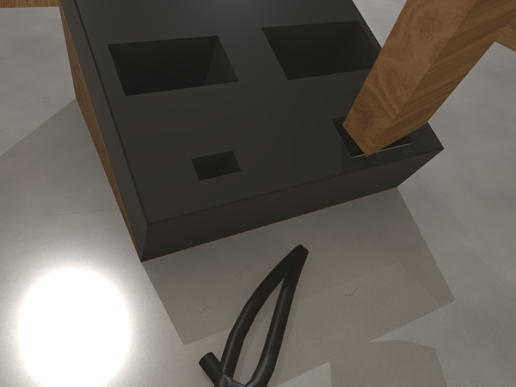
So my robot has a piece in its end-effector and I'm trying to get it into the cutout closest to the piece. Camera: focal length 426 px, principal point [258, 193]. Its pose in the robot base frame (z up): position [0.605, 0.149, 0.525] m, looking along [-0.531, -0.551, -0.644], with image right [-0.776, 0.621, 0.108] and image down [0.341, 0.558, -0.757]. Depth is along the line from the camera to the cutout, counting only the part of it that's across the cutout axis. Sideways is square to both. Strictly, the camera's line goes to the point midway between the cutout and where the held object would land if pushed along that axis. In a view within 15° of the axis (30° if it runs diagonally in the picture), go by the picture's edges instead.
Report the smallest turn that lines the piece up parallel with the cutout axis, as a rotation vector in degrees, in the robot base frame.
[-3, -10, 5]
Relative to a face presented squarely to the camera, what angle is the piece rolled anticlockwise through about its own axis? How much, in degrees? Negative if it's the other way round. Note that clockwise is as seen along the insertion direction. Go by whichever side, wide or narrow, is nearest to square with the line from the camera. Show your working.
Across its tip, its midline runs from [371, 110] to [396, 140]
Square to the camera, that would run from [366, 114] to [401, 136]
So it's rolled about 23° clockwise
So: -23
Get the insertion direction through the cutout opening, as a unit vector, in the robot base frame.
[-0.08, -0.40, -0.91]
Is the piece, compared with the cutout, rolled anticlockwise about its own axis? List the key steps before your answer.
Across its tip, its midline runs from [371, 110] to [396, 140]
Matched to the cutout, that would run from [374, 109] to [393, 141]
So it's rolled about 10° anticlockwise
So: yes
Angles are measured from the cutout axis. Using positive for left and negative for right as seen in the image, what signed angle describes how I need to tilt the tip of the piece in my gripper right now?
6°
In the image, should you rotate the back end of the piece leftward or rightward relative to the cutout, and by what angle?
Rightward, 6°
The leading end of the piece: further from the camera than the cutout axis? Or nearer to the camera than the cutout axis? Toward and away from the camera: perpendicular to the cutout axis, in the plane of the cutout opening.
further
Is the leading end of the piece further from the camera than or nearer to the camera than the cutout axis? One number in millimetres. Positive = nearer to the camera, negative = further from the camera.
-2.3
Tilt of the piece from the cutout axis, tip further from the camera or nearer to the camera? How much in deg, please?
10° further
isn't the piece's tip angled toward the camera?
no
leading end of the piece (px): [383, 125]
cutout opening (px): [373, 131]
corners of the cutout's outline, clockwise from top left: [333, 120], [391, 109], [411, 141], [352, 156]
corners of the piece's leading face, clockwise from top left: [342, 125], [399, 95], [424, 125], [367, 157]
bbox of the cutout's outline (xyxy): [333, 109, 411, 156]
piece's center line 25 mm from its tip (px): [406, 91]
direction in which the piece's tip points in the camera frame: [-0.10, 0.40, 0.91]
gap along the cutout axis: 5.0 mm
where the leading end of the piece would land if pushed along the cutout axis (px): [378, 131]
